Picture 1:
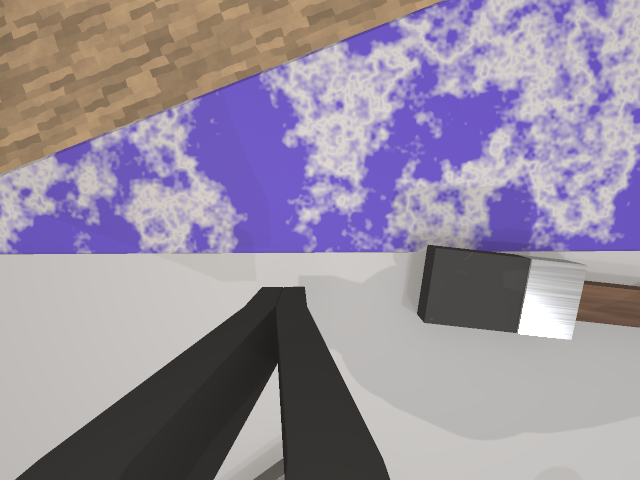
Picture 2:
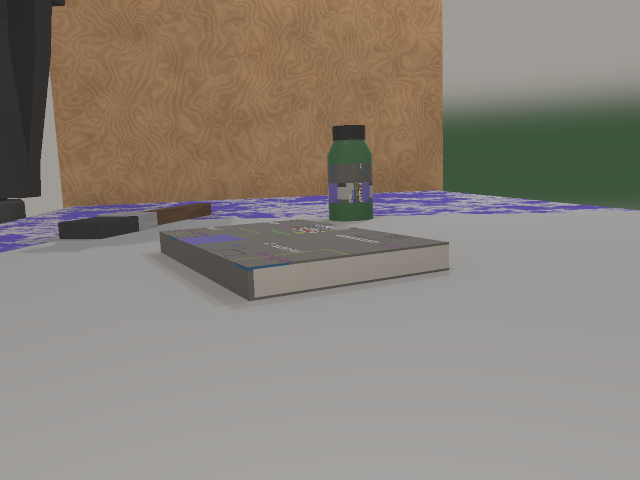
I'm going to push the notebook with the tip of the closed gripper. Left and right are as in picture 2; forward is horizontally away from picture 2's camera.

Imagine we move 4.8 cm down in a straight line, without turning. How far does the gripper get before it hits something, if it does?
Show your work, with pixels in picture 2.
Path of the gripper's tip: (14, 197) to (23, 276)
Height above the table: 3.4 cm to -1.4 cm
After 3.5 cm, a finger hits the table at (46, 252).
Answer: About 3.5 cm
